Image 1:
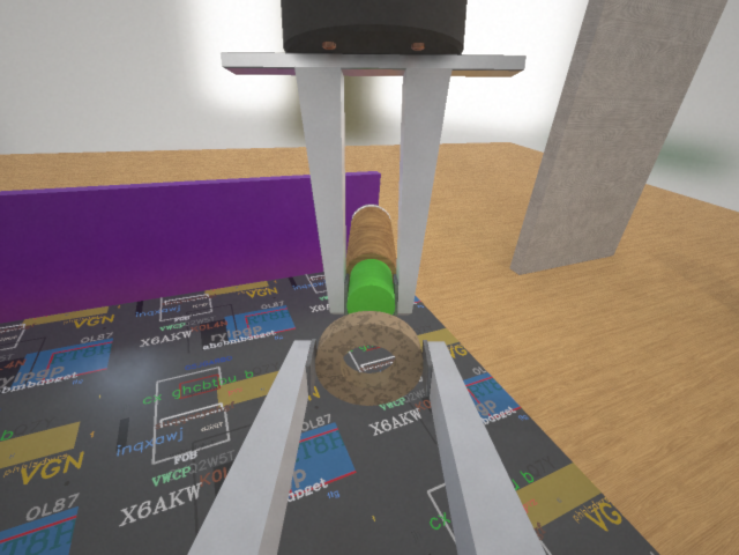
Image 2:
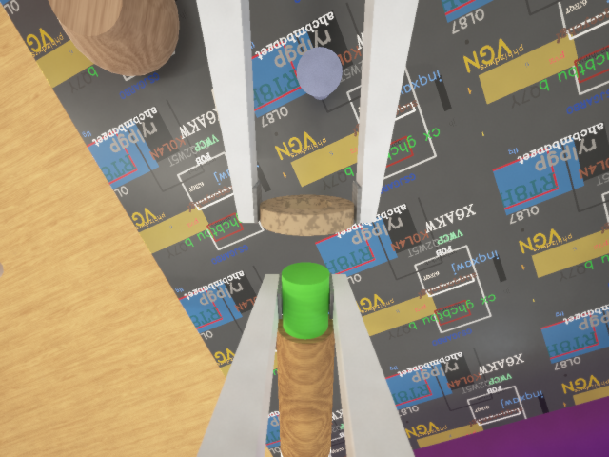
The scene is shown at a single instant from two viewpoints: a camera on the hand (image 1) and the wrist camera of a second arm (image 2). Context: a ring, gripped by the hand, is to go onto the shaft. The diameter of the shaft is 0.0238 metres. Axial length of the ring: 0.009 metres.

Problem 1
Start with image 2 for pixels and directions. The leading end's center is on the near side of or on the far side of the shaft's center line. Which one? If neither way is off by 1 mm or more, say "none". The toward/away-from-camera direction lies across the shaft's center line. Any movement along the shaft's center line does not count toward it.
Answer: far side
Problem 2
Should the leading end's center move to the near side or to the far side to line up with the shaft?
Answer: near side
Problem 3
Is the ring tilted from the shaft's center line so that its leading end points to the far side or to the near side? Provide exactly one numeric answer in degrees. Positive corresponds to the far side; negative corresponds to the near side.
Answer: -2
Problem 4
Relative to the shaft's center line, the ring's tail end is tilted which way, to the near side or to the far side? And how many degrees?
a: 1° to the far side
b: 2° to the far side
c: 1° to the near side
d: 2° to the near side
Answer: b
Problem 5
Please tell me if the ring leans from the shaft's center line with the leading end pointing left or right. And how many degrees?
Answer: 0°
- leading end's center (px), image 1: [369, 353]
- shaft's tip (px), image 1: [371, 306]
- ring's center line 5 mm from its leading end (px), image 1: [369, 360]
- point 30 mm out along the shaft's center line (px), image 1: [370, 344]
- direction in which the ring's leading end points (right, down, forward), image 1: [0.00, -0.49, 0.87]
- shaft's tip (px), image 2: [305, 272]
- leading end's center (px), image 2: [306, 221]
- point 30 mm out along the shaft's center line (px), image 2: [305, 214]
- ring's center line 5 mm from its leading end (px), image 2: [306, 211]
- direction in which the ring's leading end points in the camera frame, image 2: [0.01, 0.96, 0.28]
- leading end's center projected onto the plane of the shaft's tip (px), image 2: [306, 263]
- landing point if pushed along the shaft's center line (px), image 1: [369, 323]
